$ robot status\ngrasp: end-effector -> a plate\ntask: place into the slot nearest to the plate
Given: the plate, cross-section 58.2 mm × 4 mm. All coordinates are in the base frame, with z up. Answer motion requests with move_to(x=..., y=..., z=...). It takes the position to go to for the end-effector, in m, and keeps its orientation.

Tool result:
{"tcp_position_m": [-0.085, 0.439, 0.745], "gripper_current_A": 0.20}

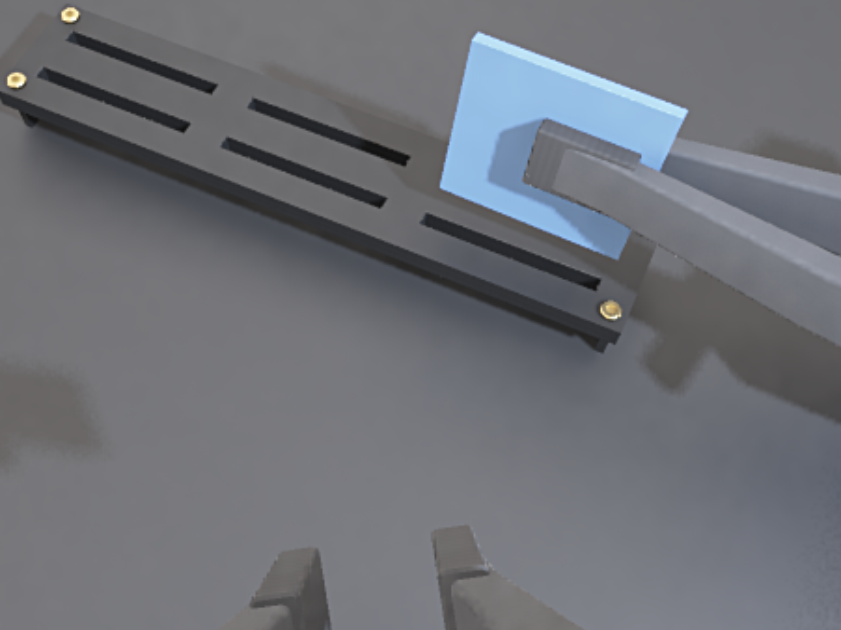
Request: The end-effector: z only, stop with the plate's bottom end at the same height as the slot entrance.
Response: move_to(x=-0.085, y=0.439, z=0.734)
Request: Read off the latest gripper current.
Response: 0.20 A
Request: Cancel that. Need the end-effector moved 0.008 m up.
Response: move_to(x=-0.085, y=0.439, z=0.753)
